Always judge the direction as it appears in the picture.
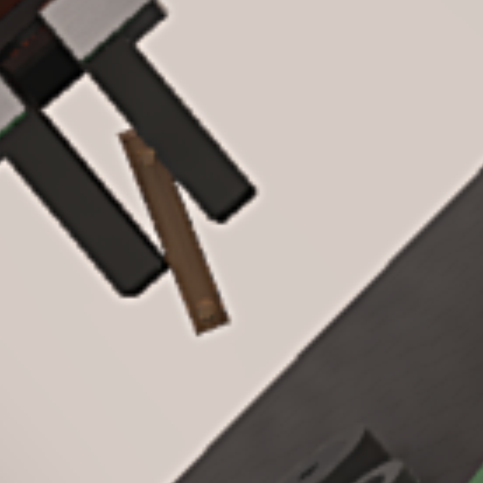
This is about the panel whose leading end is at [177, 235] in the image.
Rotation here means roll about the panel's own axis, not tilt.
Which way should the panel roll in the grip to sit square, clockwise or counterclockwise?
counterclockwise
